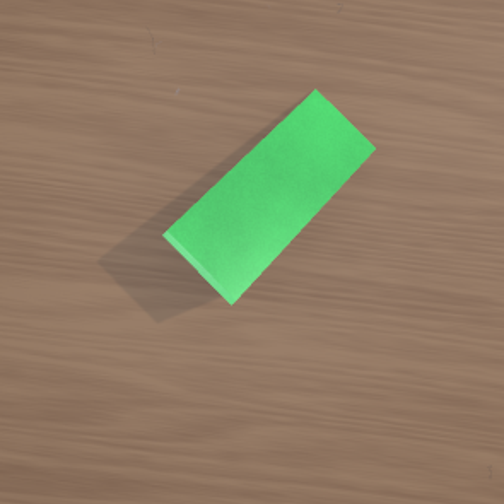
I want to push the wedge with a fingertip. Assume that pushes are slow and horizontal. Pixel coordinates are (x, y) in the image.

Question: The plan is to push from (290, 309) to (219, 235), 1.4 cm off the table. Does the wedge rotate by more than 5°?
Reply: Yes
